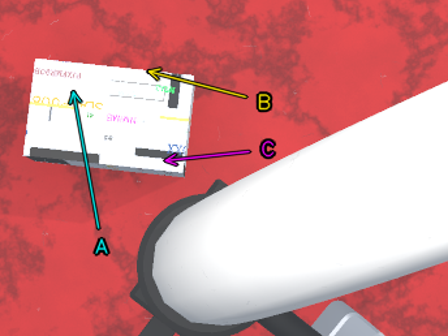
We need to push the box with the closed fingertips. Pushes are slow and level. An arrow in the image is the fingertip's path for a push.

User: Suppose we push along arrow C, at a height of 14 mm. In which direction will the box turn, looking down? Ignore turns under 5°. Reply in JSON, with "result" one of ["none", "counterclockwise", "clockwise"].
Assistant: {"result": "clockwise"}

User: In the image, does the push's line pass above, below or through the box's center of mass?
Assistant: Below it

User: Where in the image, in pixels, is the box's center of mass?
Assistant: (111, 119)

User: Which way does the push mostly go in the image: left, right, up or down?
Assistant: left

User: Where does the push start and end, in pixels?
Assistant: From (249, 151) to (165, 160)
